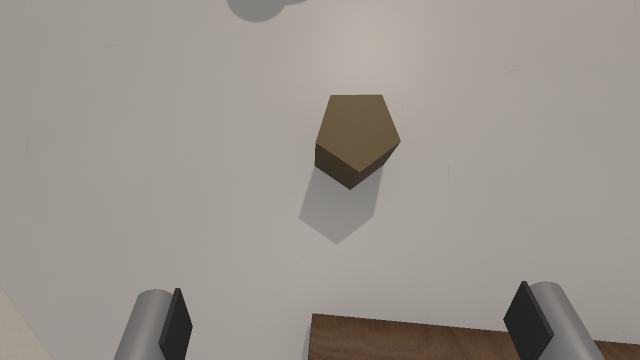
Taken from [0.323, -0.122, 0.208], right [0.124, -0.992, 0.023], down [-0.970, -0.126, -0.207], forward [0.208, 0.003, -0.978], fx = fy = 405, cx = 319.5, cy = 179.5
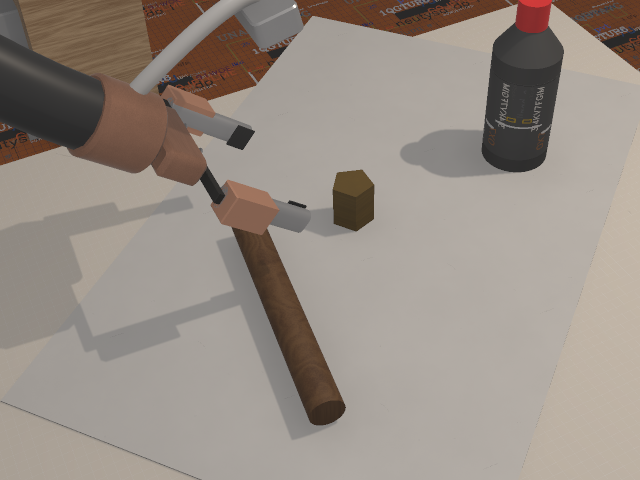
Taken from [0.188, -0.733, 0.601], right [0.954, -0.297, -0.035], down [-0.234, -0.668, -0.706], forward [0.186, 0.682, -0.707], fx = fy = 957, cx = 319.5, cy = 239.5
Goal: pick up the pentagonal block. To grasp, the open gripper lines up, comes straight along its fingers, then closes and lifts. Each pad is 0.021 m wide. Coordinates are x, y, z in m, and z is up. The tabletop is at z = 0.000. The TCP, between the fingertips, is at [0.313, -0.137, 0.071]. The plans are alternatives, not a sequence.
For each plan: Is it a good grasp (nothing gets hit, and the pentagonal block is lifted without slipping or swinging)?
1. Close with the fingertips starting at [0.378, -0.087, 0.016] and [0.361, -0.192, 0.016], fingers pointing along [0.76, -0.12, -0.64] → Yes
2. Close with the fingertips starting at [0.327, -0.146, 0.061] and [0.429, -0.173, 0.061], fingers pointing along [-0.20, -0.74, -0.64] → No
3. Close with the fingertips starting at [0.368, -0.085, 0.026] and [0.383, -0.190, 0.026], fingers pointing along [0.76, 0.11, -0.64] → Yes
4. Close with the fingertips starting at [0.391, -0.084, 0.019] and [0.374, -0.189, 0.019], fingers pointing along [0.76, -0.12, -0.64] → Yes
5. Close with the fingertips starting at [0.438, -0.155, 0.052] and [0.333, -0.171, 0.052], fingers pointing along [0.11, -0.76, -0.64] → No
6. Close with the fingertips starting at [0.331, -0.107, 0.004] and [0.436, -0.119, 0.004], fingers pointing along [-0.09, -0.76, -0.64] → No
